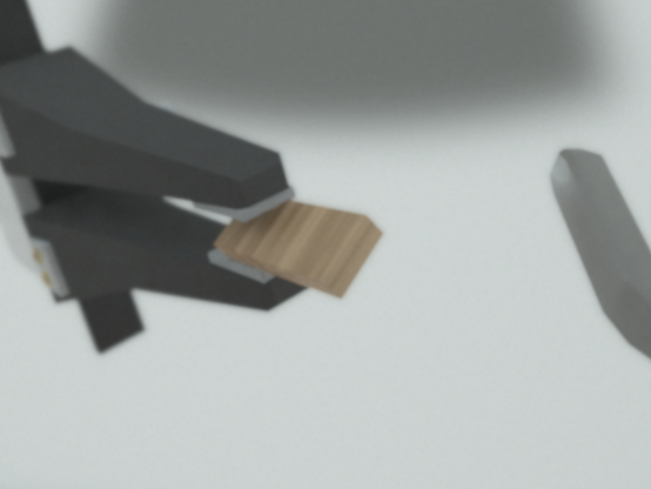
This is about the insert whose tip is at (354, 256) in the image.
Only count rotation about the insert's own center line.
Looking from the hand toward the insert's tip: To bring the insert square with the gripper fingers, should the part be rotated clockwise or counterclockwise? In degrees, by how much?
30° counterclockwise
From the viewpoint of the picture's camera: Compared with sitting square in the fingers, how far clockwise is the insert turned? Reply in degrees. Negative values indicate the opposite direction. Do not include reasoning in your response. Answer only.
-30
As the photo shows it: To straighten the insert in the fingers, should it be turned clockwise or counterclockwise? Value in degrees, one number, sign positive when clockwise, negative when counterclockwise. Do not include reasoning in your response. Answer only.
+30
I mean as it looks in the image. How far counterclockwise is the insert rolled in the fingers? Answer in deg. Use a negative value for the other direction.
+30
